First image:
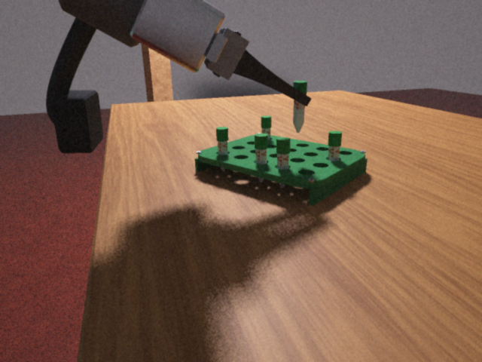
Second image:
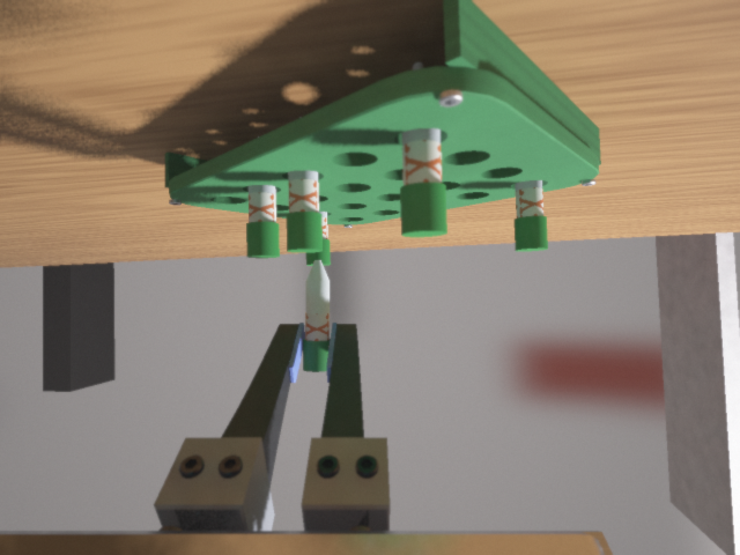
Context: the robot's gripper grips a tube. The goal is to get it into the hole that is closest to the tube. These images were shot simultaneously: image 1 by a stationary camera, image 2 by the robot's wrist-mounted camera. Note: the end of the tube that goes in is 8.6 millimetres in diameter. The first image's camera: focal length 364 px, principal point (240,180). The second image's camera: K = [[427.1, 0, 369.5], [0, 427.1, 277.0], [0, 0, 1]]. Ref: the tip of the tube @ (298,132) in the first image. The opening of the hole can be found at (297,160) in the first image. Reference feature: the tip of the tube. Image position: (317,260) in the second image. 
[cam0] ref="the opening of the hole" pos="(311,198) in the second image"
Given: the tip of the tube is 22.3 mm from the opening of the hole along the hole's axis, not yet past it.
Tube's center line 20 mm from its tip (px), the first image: (299,107)
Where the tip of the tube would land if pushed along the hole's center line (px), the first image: (297,159)

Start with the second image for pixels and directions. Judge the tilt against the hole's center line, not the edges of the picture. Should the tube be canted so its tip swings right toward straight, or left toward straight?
Left
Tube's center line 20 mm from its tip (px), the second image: (317,316)
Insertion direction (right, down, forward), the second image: [-0.03, -1.00, 0.04]
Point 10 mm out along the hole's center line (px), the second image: (312,226)
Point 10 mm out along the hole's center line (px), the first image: (297,148)
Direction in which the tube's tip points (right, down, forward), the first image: [0.02, 0.92, 0.38]
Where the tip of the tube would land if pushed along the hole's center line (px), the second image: (316,198)

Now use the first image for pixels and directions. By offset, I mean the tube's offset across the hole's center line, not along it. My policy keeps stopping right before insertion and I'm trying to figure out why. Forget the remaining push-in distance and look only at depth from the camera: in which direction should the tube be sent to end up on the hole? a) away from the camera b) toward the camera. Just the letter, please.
b
